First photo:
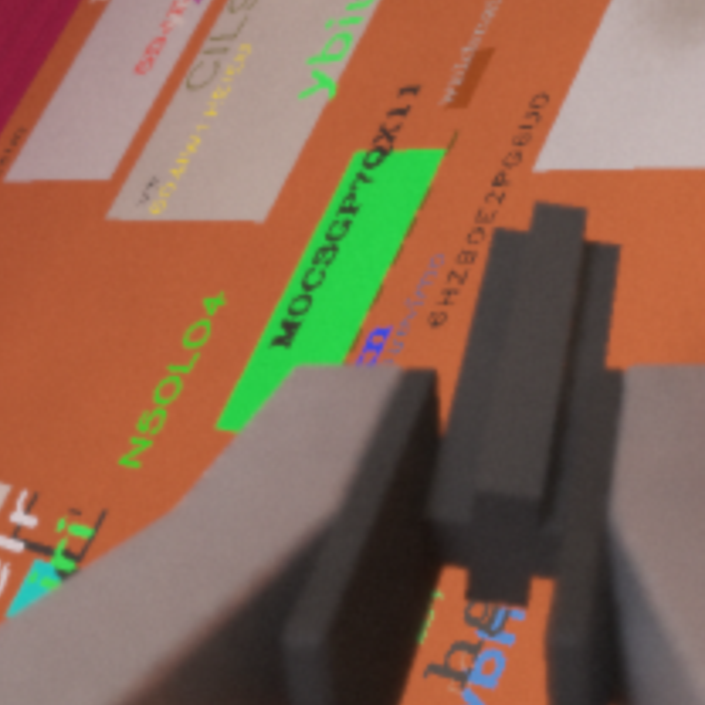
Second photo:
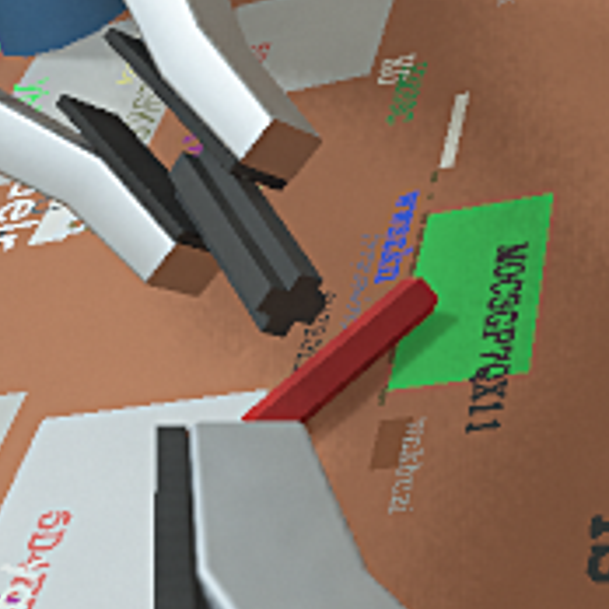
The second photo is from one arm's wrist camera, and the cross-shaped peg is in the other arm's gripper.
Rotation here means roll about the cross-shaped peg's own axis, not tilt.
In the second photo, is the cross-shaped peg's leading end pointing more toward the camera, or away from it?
toward
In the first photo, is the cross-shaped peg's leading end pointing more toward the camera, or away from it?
away
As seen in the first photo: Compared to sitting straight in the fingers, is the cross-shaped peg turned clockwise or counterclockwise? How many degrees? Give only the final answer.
clockwise, 9°
